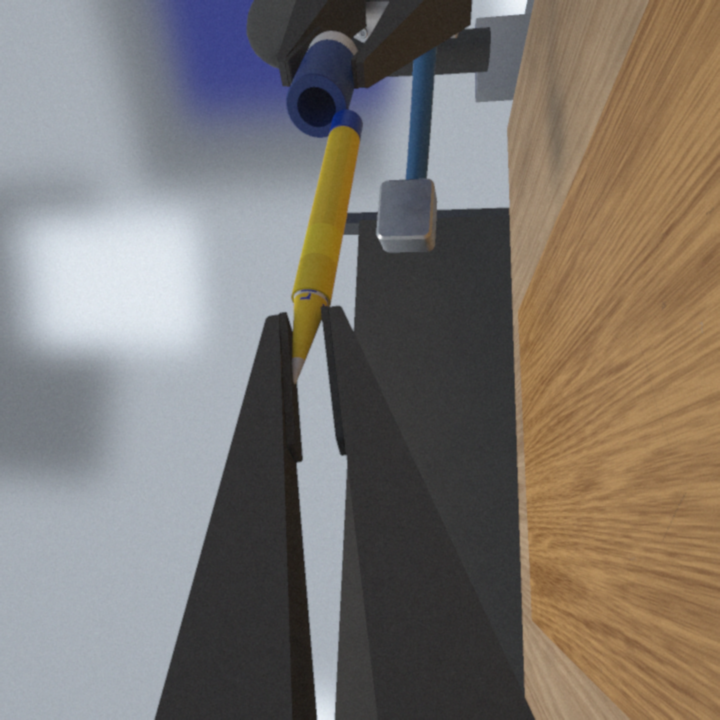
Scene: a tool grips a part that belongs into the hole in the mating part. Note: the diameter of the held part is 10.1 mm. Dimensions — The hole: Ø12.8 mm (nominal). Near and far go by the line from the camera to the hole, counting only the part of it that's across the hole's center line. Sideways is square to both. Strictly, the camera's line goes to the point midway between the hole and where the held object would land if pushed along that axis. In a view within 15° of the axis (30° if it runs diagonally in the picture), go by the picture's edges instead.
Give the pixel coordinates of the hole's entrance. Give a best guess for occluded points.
[316, 107]
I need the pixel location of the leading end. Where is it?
[348, 122]
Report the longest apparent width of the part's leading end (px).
25 px
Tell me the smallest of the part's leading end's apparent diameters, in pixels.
22 px
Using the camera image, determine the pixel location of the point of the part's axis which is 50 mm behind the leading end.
[325, 231]
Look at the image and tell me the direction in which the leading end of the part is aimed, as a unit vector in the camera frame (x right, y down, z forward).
[0.11, -0.85, 0.52]
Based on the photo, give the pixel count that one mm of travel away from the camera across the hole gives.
3.1
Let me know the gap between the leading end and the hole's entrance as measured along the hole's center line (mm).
0.8 mm
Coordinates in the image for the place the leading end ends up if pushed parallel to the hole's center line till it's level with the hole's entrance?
[348, 121]
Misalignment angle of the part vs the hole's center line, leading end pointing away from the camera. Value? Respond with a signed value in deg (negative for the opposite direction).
-9
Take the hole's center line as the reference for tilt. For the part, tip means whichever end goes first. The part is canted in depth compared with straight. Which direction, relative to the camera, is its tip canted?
Toward the camera
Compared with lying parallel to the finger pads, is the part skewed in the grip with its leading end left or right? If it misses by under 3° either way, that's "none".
Right
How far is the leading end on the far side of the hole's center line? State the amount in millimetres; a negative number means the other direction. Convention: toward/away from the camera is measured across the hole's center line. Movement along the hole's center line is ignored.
0.1
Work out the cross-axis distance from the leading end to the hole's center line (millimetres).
11.0 mm
